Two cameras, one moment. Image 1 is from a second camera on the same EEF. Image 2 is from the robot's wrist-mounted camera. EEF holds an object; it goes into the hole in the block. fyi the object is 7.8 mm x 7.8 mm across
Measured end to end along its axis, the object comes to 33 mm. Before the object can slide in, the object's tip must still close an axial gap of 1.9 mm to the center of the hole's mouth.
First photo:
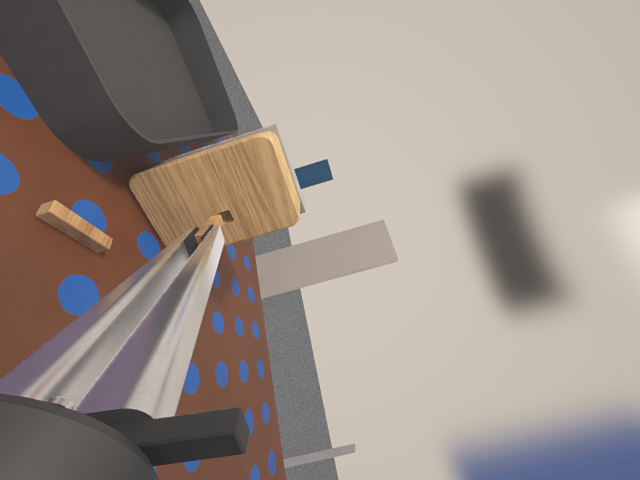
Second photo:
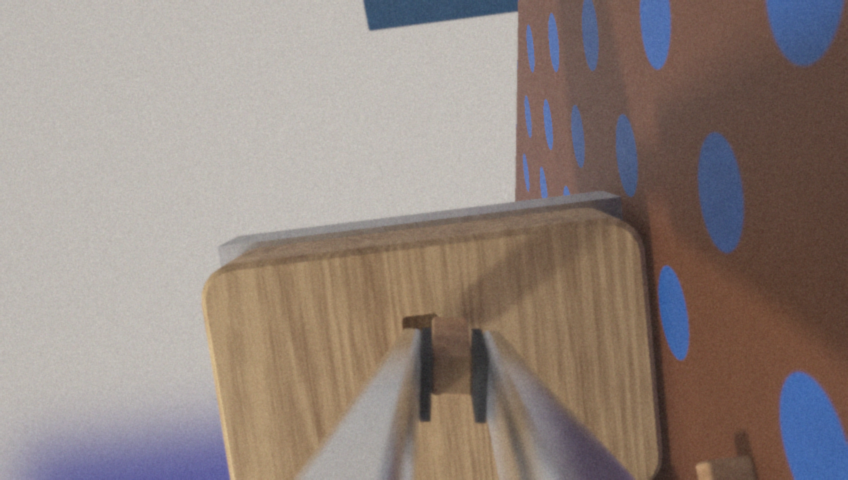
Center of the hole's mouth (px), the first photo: (226, 217)
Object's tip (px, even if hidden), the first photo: (217, 220)
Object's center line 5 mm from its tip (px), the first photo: (215, 222)
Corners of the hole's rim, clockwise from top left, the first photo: (217, 213), (229, 209), (234, 220), (222, 224)
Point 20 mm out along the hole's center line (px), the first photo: (218, 228)
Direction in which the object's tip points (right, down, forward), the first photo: [-0.05, -0.43, 0.90]
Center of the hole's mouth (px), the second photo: (422, 333)
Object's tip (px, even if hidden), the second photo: (449, 332)
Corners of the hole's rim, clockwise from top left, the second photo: (401, 317), (439, 312), (443, 349), (406, 353)
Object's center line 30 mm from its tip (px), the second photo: (451, 371)
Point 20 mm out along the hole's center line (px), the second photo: (421, 357)
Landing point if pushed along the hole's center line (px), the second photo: (448, 330)
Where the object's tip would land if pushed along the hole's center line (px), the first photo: (217, 219)

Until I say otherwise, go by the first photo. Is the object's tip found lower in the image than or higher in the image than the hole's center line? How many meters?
Lower, 0.0016 m

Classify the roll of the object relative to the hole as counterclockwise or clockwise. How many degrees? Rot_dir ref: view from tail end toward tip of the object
Clockwise, 8°

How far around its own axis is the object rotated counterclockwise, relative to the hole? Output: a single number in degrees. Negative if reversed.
-8
